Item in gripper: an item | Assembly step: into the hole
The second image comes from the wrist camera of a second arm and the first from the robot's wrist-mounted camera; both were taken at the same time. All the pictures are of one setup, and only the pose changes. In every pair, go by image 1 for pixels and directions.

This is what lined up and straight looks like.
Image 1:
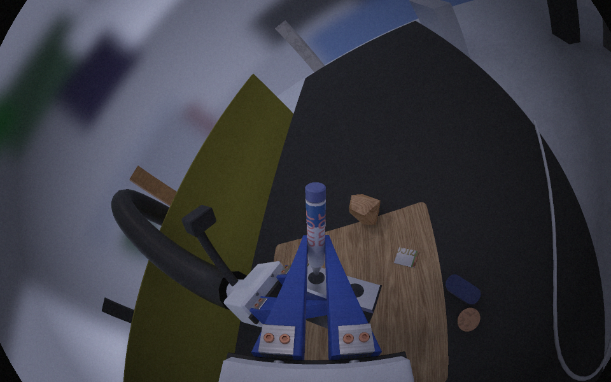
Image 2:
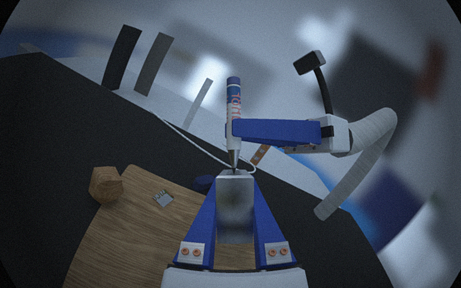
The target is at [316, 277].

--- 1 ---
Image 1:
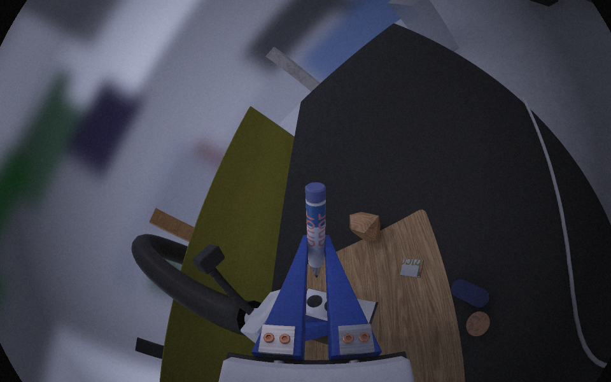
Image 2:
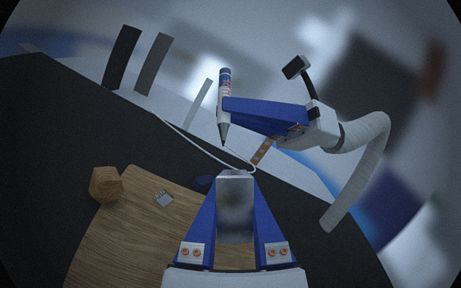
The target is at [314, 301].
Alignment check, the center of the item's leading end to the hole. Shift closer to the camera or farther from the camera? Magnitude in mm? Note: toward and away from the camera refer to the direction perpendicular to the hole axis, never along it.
closer, 6.4 mm
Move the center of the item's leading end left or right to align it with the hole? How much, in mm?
left, 8.5 mm
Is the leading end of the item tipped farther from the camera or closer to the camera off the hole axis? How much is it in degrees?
farther, 7°
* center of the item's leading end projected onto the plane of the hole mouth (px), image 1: [321, 294]
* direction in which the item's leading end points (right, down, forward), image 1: [0.03, 0.87, 0.50]

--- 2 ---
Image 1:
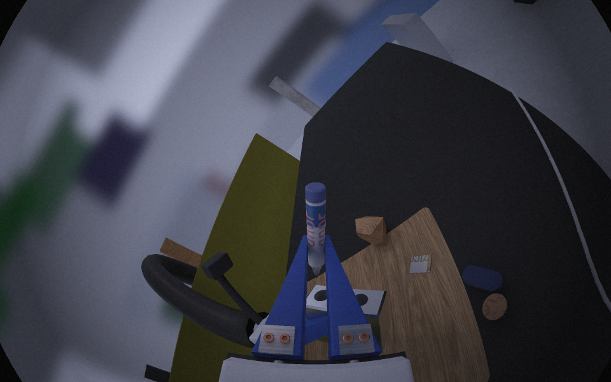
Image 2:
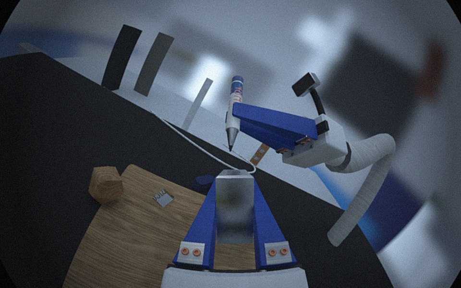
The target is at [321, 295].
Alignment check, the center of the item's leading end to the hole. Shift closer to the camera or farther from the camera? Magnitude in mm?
closer, 3.7 mm
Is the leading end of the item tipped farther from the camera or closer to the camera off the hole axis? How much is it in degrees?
farther, 16°
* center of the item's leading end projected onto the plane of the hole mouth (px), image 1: [321, 292]
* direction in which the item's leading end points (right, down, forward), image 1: [0.03, 0.87, 0.50]

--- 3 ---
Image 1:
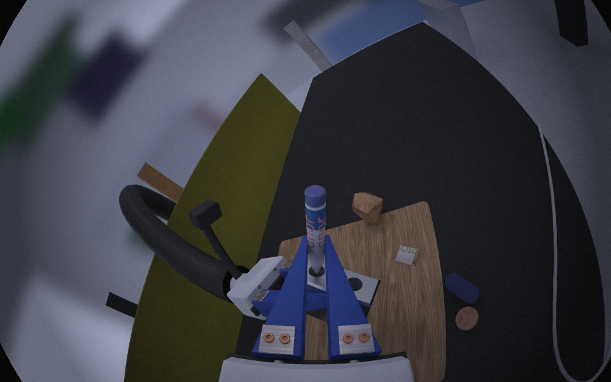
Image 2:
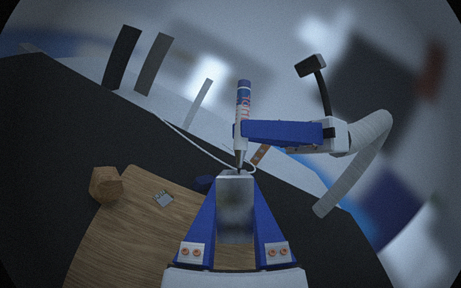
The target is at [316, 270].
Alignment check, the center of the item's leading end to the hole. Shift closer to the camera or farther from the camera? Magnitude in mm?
farther, 5.1 mm
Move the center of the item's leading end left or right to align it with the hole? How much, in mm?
right, 0.1 mm
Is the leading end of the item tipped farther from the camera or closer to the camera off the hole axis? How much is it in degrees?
farther, 5°
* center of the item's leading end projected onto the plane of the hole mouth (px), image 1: [316, 274]
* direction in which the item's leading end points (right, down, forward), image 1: [0.03, 0.83, 0.56]
